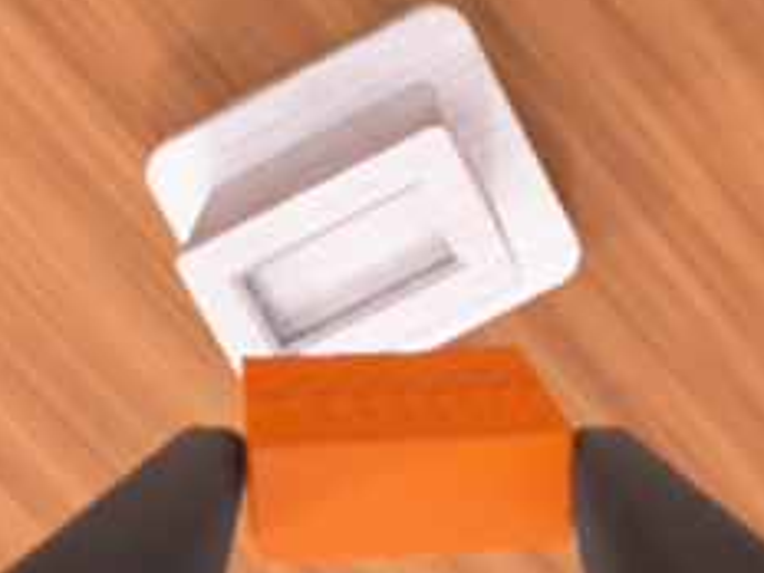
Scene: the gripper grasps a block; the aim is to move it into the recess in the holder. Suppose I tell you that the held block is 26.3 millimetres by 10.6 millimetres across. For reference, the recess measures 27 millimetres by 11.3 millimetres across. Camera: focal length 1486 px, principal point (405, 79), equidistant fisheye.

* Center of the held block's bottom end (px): (380, 403)
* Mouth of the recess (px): (349, 272)
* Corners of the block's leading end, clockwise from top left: (240, 355), (516, 344), (514, 446), (243, 459)
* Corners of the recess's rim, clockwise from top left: (240, 280), (419, 189), (458, 262), (280, 351)
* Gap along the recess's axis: 58.1 mm
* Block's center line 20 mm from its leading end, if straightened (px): (383, 487)
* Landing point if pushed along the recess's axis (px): (374, 249)
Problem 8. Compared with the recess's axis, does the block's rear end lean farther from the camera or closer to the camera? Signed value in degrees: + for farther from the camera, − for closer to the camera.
0
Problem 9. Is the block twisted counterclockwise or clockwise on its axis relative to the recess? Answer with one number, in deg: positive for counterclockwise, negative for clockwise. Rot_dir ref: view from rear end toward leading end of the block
-27
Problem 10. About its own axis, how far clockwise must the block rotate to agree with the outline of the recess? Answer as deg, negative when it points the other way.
-27
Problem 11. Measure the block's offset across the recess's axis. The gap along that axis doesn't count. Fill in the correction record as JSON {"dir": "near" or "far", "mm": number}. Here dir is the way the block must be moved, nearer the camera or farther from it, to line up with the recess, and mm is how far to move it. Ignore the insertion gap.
{"dir": "far", "mm": 3.0}
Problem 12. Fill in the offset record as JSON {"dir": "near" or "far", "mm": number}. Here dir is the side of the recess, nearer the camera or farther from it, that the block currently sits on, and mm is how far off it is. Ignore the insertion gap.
{"dir": "near", "mm": 3.0}
